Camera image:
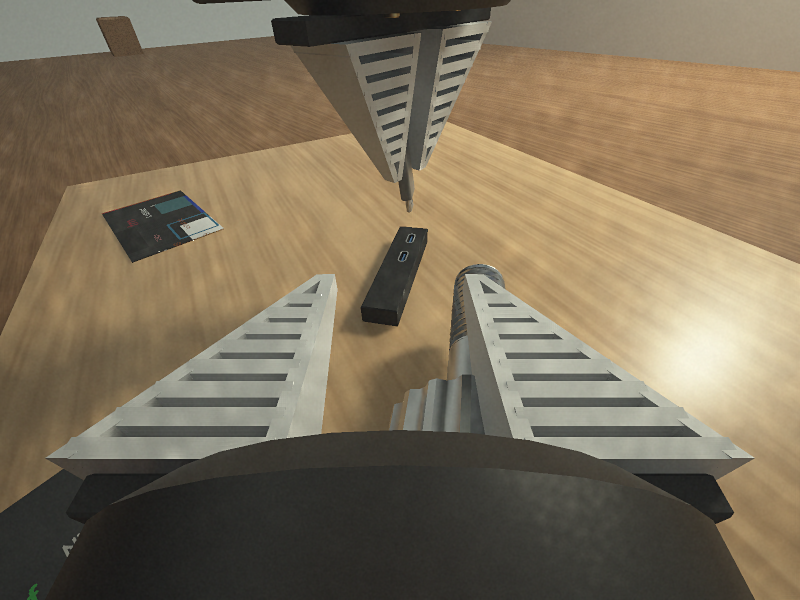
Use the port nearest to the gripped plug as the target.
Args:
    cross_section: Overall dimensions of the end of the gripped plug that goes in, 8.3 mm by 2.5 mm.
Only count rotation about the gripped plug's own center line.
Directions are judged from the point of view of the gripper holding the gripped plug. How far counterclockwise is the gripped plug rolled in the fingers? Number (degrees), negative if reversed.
31
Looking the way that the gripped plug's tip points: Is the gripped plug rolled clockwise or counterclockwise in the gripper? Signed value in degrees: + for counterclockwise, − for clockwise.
31
